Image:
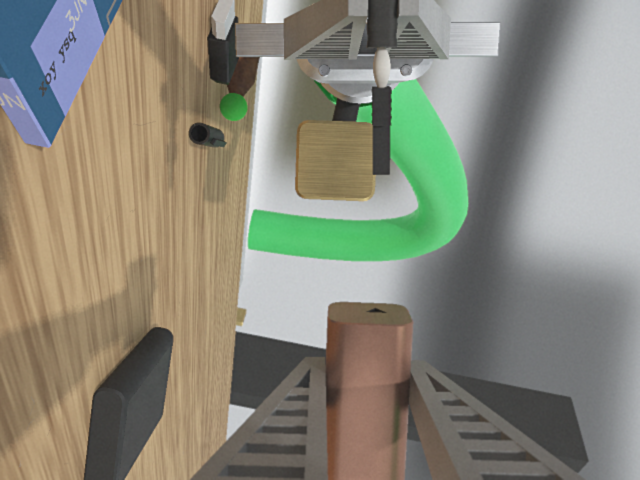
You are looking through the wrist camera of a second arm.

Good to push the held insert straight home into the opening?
No. Swing the held insert's rear end 2 degrees right and 10 degrees farther from the camera, pivoting on its tip. Move the held insert 28 mm closer to the camera. Then slide it straight in.
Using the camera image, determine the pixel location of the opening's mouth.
x=376, y=310
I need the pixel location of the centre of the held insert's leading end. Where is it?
x=381, y=174
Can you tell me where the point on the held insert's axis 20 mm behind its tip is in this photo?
x=381, y=99
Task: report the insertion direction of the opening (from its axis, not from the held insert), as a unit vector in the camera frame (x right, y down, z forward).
[-0.03, 0.99, 0.13]
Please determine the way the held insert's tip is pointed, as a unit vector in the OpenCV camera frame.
[0.03, 0.95, 0.30]
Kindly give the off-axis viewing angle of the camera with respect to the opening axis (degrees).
75
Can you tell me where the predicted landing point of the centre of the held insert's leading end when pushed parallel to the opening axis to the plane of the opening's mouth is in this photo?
x=376, y=285
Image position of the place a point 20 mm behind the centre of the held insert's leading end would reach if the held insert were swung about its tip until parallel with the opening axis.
x=384, y=99
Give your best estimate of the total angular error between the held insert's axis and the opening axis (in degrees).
10
